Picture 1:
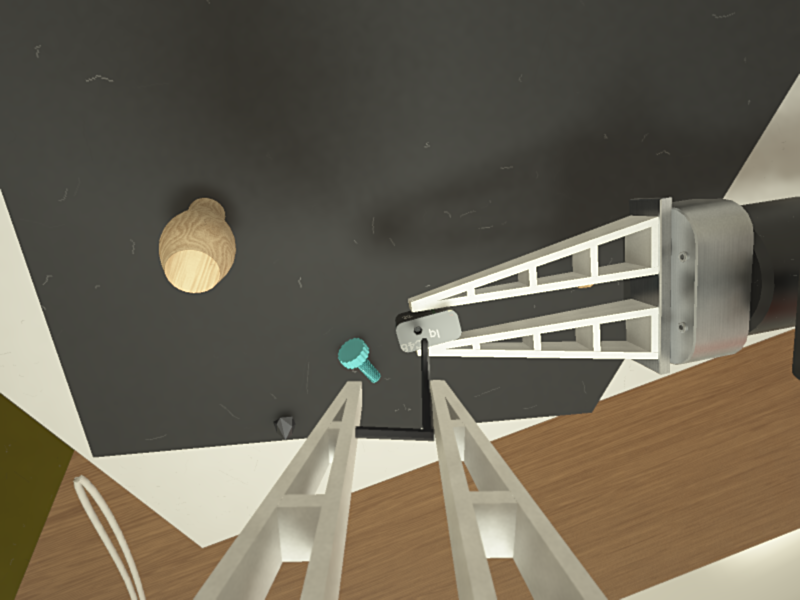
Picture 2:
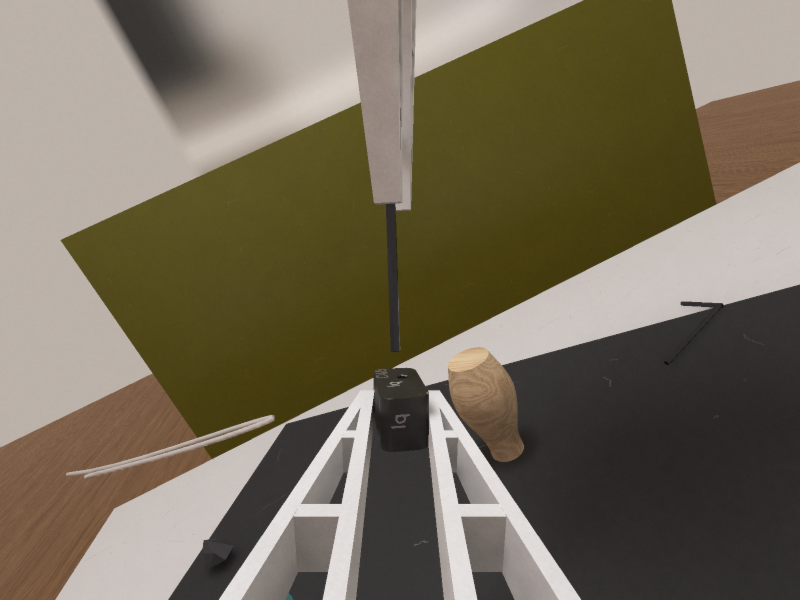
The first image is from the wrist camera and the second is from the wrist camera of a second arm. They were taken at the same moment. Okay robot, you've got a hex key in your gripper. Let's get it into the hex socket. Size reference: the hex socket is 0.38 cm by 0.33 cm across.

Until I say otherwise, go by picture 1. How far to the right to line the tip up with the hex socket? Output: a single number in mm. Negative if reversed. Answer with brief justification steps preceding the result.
Tip at (424, 341), hex socket at (417, 330)
Gap along the axis ≈ 9.1 mm
Pushed straight in, it lands at (422, 334)
Its miss has a component of 3.7 px to the right
Scale that way ≈ 2.18 px/mm
Offset = 3.7 / 2.18 = 1.7 mm
Answer: -1.7

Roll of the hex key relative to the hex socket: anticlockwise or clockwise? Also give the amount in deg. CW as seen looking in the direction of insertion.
Hard to tell from this view: somewhere between 29 degrees clockwise and 4 degrees anticlockwise. A closer look or another angle would help.

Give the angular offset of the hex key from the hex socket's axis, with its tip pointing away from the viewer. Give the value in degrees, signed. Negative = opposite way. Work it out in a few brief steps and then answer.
Tip at (424, 341)
50 mm back along its center line: (426, 395)
If it were straight, that would be at (437, 392)
The difference has a component of 1.0 px away from the viewer
At about 2.79 px/mm, that's 1.0 / 2.79 = 0.4 mm
Its tail end leans asin(0.4 / 50) = 0° that way
Answer: 0

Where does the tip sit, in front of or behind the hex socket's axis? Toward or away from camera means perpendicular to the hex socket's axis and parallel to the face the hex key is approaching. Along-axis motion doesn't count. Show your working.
Picture 1: tip at (424, 341), hex socket at (417, 330)
Picture 2: tip at (395, 351), hex socket at (402, 376)
Let g be the gap along the axis, d the offset away from picture 1's camera, and s the offset to the right in picture 1
s ≈ 1.7 mm
In picture 1 it looks 5.0 mm out along the axis: 0.32 g + 0.95 d - 0.01 s = 5.0
In picture 2 it looks 8.1 mm out along the axis: 0.95 g - 0.03 d - 0.31 s = 8.1
Solving: g = 9.2 mm, d = 2.2 mm
Answer: behind
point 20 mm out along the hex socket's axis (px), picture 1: (421, 345)
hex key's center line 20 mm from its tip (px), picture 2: (393, 288)
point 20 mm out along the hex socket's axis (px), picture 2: (401, 316)
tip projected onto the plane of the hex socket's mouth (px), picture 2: (396, 378)
